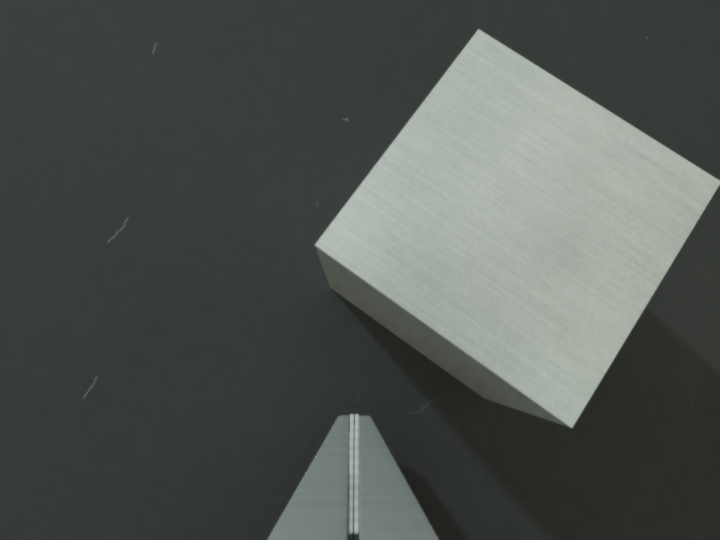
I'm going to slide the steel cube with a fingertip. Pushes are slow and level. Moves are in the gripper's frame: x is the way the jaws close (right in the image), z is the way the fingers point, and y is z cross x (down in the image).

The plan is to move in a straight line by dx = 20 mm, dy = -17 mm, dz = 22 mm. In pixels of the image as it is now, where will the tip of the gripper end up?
(429, 312)

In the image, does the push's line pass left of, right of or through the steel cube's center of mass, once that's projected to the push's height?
Through it

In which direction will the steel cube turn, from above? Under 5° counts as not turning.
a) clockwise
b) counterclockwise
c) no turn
c
